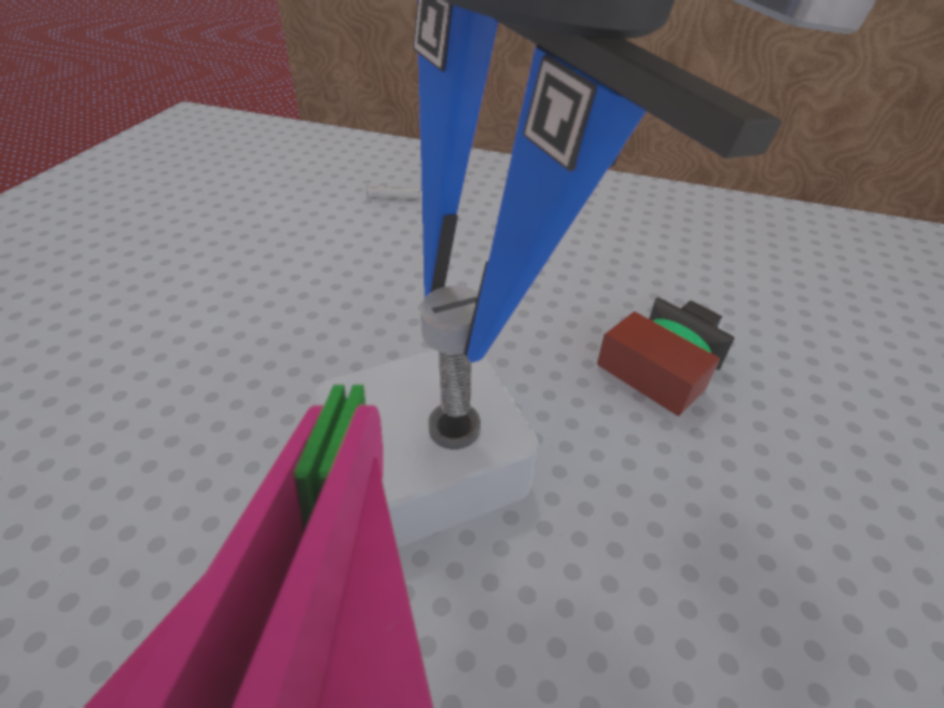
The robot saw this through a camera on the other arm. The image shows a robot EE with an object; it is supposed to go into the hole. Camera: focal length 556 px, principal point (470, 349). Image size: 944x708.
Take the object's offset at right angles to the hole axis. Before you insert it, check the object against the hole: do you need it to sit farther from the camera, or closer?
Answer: Closer
